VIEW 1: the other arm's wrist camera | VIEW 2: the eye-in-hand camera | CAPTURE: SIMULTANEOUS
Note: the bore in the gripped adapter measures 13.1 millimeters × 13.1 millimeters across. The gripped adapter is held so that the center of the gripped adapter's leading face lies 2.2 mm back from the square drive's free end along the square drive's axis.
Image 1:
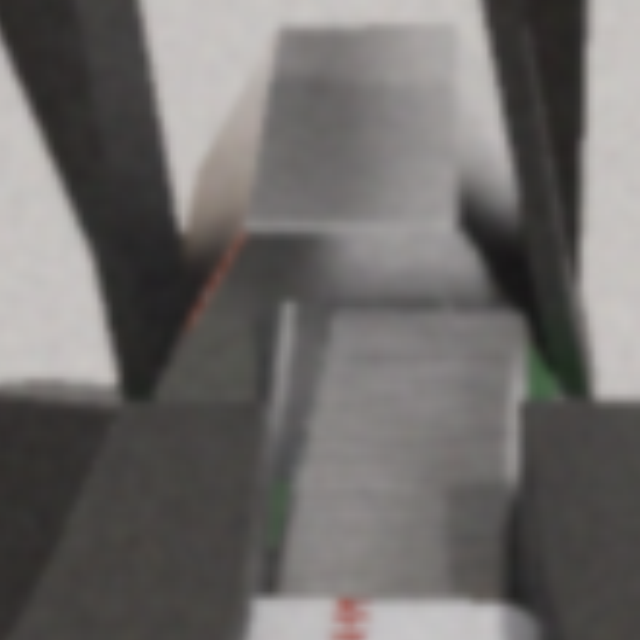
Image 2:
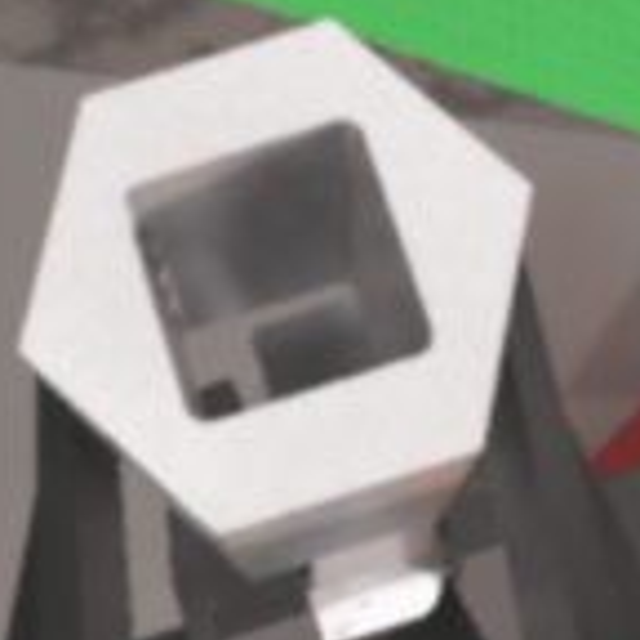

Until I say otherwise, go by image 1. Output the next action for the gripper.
Tilt the gripped adapter's rear end 3 degrees right and 5 degrees away from the camera, pivoting on its leading end. Move the gripped adapter 4.8 mm right and 0.9 mm toward the camera. Then push it straight on.

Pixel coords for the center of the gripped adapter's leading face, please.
[355, 391]

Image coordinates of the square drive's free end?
[427, 403]

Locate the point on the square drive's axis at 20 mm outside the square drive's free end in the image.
[441, 296]

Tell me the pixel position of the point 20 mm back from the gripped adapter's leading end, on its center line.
[364, 261]

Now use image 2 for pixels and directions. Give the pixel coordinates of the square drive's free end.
[356, 381]

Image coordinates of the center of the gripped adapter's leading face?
[292, 391]

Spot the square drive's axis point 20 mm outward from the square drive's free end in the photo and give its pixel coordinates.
[361, 291]

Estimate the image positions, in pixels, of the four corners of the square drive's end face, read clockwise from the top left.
[247, 330], [408, 277], [468, 434], [302, 490]

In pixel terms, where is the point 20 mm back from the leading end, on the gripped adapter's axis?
[285, 335]

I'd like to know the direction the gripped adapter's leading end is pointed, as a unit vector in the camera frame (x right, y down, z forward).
[0.06, 0.24, 0.97]

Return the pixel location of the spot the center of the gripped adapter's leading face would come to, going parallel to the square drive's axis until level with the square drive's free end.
[293, 400]

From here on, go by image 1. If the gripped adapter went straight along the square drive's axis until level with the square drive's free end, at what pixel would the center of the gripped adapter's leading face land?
[353, 404]

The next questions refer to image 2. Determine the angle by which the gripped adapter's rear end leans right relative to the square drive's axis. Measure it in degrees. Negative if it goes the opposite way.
0
